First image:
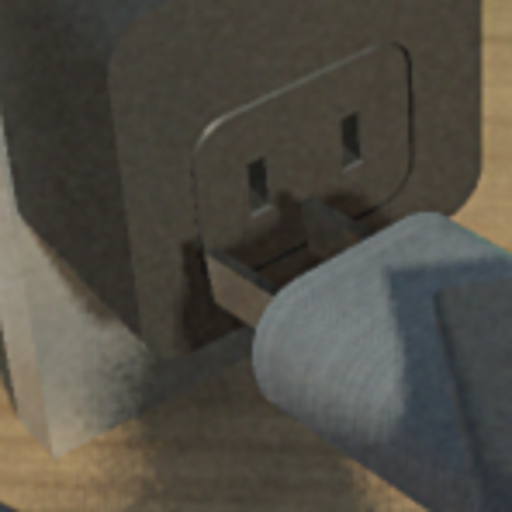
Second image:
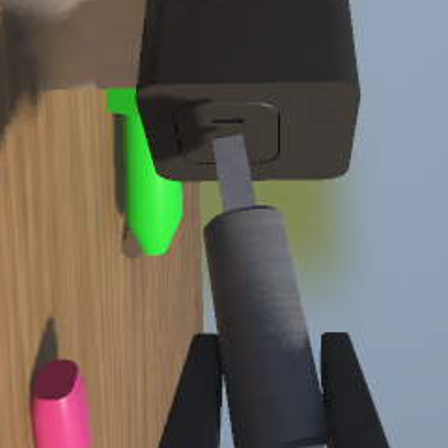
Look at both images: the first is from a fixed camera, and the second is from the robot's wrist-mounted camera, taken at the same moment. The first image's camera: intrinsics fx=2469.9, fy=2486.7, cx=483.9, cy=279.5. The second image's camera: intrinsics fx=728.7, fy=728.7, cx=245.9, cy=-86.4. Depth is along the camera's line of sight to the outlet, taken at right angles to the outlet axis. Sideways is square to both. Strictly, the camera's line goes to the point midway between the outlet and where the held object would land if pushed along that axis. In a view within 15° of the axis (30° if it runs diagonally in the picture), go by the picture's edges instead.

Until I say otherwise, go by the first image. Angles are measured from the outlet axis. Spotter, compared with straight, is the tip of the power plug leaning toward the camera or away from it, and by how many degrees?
Away from the camera, 8°
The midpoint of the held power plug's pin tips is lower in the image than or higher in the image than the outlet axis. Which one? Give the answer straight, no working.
Lower
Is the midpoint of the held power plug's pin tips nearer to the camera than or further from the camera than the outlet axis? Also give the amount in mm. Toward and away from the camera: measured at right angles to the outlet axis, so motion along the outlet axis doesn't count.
7.2 mm nearer
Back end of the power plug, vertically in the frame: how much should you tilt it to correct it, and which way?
8°, down
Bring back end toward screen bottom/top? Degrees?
Toward screen bottom, 8°
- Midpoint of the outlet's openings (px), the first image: [306, 163]
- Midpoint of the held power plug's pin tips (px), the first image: [261, 247]
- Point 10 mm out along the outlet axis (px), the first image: [358, 209]
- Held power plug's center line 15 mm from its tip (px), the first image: [345, 299]
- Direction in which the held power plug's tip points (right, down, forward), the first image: [-0.64, -0.37, 0.67]
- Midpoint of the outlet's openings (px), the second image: [228, 135]
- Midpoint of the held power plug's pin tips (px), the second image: [228, 148]
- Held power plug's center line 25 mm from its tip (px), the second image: [251, 274]
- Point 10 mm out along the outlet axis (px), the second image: [227, 177]
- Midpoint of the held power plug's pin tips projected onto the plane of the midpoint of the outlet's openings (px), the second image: [229, 109]
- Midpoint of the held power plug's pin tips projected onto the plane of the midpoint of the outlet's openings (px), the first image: [213, 202]
